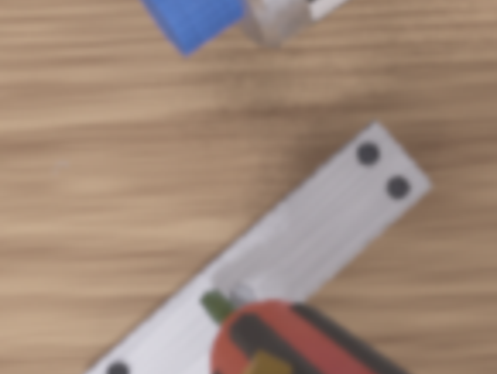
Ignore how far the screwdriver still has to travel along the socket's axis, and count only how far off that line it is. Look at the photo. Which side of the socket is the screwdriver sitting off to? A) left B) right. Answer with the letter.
A
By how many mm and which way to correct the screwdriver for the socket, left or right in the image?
5.5 mm right
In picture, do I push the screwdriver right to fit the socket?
Yes
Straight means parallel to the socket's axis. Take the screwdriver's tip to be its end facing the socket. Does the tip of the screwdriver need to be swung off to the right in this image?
Yes.
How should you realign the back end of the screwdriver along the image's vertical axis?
Tilt it up
